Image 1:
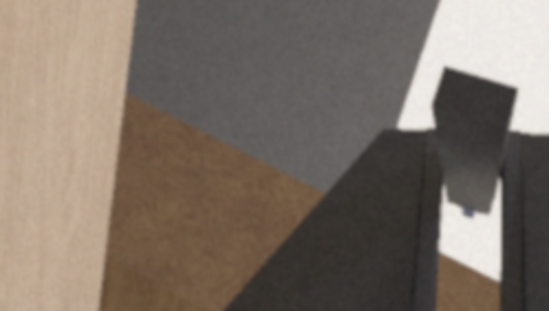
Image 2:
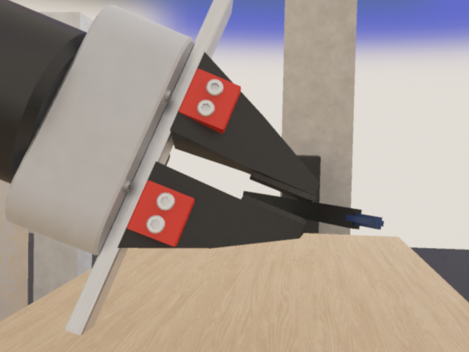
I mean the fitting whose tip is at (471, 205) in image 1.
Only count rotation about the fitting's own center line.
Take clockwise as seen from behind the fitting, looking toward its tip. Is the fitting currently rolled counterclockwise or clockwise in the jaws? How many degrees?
Clockwise, 15°

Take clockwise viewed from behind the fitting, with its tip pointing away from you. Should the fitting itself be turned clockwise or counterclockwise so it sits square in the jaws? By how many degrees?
Counterclockwise, 15°

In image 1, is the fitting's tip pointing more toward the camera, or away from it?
Away
